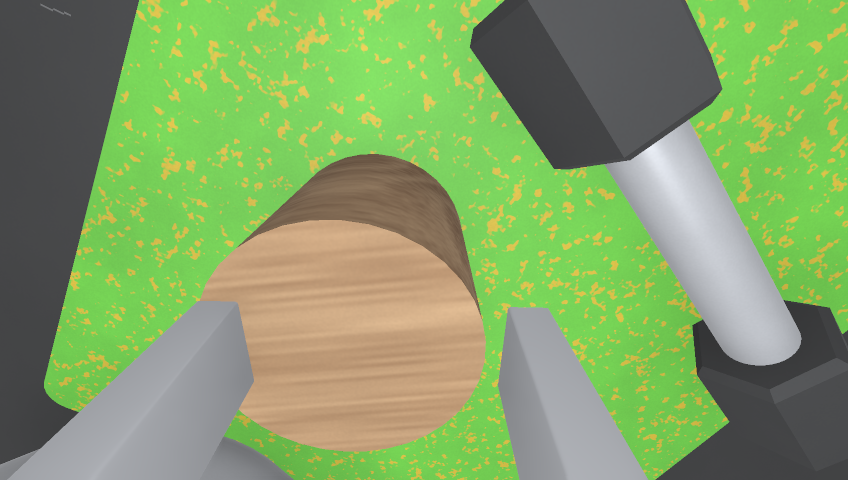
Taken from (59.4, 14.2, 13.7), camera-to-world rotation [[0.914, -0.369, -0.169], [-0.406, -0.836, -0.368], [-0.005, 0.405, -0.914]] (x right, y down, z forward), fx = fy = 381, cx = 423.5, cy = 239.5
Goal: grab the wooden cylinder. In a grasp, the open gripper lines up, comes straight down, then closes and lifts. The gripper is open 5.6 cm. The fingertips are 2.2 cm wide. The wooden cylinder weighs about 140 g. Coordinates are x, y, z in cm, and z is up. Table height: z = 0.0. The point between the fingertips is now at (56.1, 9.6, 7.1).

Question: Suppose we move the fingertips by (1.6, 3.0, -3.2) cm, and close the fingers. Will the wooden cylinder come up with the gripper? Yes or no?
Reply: No

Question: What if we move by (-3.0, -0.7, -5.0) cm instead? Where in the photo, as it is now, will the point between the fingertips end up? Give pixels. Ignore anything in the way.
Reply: (324, 295)

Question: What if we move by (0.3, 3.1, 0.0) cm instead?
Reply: (312, 219)
